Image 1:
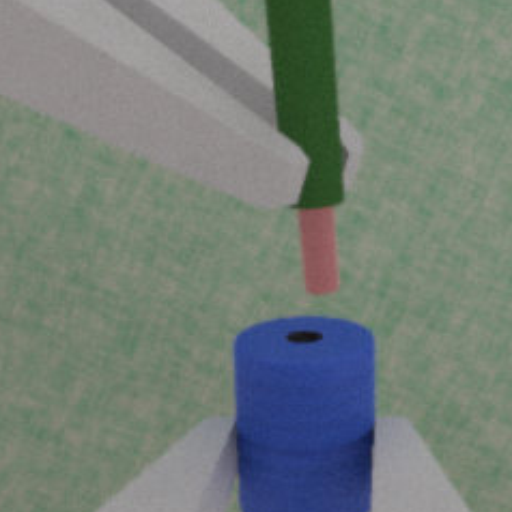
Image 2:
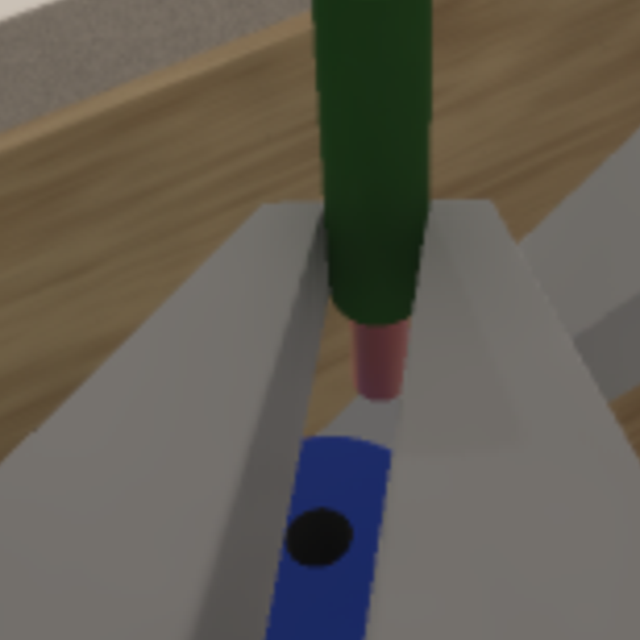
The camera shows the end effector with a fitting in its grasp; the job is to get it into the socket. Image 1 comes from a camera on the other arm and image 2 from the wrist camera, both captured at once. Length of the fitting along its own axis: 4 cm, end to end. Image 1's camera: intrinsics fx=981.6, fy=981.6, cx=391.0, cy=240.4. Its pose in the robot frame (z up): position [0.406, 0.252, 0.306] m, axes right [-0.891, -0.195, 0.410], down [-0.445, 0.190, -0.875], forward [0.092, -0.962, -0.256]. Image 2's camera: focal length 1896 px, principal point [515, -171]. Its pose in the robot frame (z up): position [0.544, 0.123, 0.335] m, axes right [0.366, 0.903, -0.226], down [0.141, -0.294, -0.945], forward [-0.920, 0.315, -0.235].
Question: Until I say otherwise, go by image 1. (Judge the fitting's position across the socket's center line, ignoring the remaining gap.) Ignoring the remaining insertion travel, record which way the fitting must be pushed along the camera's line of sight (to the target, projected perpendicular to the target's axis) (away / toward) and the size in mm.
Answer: Away, 8.0 mm

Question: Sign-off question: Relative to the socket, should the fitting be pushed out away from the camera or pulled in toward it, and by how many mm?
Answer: Out away from the camera, 8.0 mm

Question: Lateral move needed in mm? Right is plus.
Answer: -2.3 mm

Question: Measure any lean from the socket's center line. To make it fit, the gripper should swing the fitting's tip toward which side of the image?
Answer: Left

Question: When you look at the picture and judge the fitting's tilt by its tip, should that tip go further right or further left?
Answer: The tip should go further left.

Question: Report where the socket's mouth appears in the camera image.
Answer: [304, 336]

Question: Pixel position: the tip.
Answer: [322, 289]

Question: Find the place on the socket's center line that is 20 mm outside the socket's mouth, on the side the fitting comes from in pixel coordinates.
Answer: [300, 179]

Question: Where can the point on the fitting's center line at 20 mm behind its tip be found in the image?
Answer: [307, 117]

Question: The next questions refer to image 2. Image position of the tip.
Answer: [380, 378]

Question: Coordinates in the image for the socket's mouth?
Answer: [318, 537]

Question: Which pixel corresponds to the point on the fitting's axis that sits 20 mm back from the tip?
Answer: [376, 188]

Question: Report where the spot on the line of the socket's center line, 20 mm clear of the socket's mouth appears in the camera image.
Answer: [294, 351]

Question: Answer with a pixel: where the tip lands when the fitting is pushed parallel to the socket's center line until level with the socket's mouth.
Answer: [387, 453]

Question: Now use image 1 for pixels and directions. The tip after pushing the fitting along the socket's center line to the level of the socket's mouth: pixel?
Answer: [323, 358]

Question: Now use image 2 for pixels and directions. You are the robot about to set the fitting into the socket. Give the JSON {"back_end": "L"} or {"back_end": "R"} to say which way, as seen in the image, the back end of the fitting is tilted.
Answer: {"back_end": "R"}

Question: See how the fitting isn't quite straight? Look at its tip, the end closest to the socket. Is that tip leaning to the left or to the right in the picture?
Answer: Left
